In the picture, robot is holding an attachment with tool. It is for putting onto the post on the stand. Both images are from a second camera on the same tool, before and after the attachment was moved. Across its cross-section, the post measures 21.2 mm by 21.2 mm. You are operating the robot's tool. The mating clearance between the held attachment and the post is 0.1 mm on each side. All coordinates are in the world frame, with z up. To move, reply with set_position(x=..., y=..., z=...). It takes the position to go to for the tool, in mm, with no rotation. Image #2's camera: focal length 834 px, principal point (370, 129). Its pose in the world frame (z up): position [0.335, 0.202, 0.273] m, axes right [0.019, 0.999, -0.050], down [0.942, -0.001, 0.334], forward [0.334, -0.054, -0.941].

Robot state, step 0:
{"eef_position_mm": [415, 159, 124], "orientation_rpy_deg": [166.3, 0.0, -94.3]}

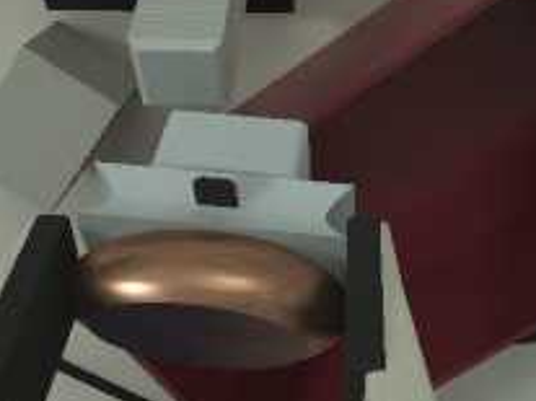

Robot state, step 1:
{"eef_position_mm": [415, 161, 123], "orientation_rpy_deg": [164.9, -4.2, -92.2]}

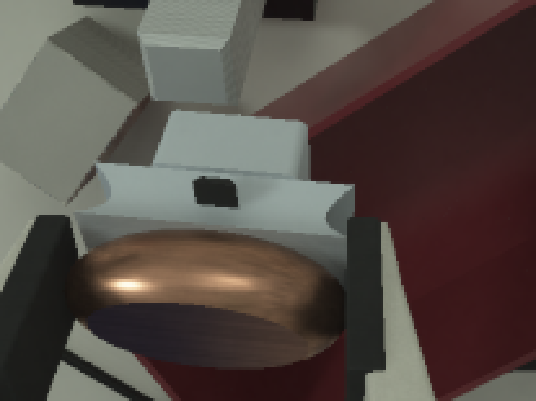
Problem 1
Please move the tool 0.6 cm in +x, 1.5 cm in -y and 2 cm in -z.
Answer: set_position(x=421, y=146, z=103)

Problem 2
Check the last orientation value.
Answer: [164.9, -4.2, -92.2]

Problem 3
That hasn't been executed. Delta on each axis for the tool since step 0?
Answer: [0, 2, -1]
